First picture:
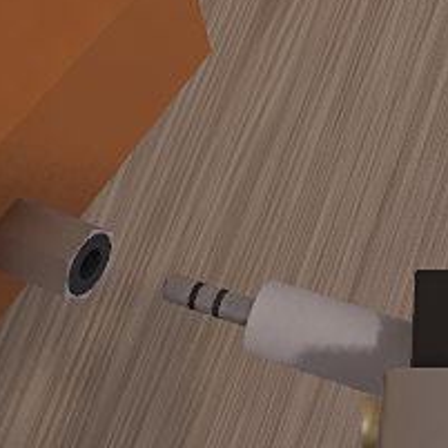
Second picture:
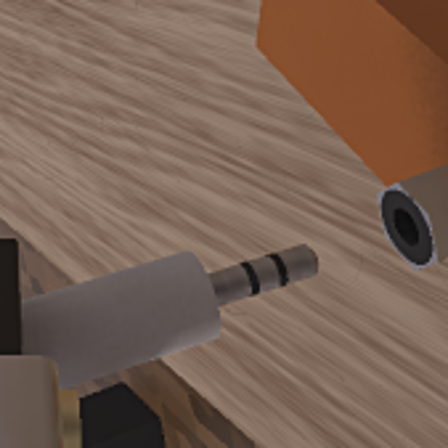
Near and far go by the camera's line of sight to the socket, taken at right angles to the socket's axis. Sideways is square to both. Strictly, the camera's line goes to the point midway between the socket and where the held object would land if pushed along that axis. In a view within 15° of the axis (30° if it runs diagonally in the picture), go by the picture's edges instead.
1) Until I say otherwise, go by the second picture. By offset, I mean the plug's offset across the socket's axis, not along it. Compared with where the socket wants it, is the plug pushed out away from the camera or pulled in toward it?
Pushed out
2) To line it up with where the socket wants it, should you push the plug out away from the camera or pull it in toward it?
Pull in
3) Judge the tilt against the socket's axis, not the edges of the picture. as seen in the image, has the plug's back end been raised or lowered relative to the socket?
it's been raised.
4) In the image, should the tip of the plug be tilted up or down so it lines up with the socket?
up
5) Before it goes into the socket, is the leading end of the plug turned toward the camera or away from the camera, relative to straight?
toward
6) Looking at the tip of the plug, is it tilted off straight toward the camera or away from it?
Toward
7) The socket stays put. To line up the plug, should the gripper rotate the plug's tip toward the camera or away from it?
Rotate the tip 2° away from the camera.
